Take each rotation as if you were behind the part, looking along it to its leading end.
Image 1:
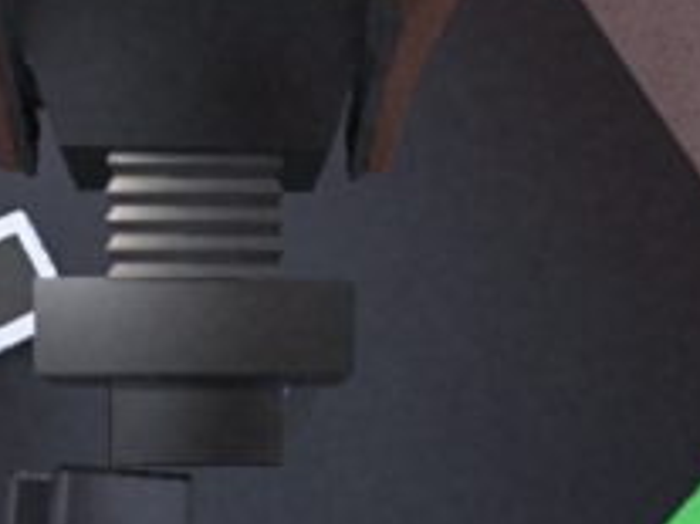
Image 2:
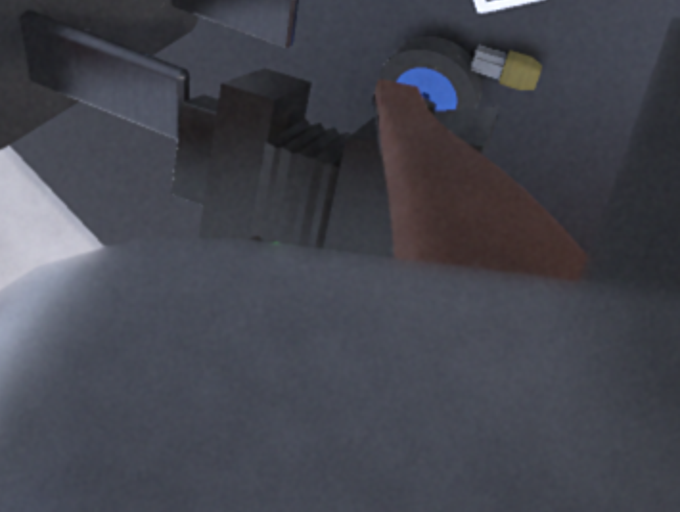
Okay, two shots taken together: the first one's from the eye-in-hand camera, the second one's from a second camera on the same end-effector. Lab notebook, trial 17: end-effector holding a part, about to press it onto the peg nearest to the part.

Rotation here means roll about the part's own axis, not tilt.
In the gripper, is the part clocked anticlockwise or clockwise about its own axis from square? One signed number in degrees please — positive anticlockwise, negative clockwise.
0.0
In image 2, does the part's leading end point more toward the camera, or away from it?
away
